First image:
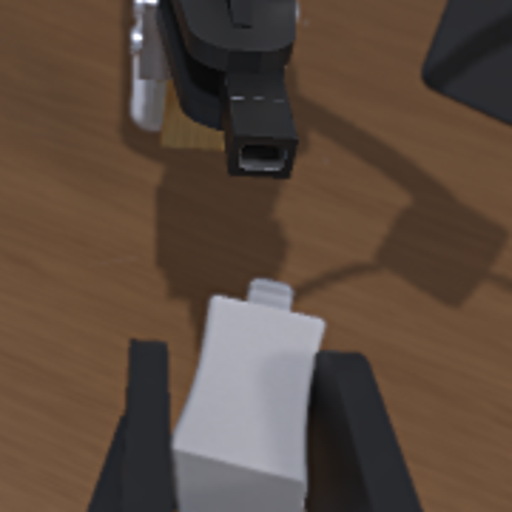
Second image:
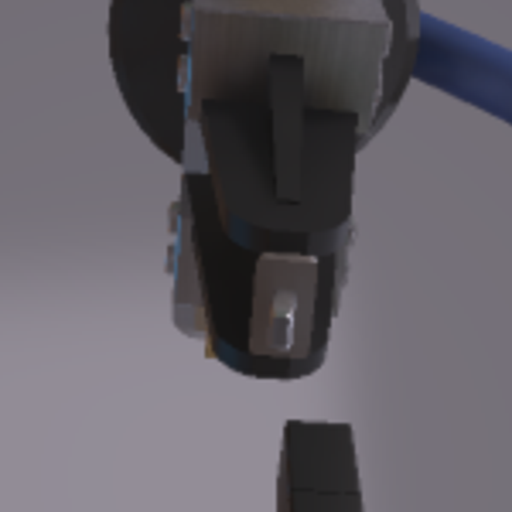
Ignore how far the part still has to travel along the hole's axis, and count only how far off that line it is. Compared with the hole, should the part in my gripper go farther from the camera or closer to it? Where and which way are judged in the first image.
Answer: It should go closer to the camera.

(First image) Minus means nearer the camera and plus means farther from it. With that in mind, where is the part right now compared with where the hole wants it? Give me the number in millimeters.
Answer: +2.0 mm

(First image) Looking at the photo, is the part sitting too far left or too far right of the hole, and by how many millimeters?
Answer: Too far left, 1.4 mm

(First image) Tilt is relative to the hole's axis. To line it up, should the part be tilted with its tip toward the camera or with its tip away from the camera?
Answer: Tilt it 9° with its tip toward the camera.

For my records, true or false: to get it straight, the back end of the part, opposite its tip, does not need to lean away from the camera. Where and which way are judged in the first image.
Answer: False

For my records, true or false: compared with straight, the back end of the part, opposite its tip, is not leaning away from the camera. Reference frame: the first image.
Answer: True

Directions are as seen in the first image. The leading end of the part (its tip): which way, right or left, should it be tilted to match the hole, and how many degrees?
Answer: Left, 11°

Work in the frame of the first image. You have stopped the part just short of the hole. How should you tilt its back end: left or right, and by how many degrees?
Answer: Right, 11°
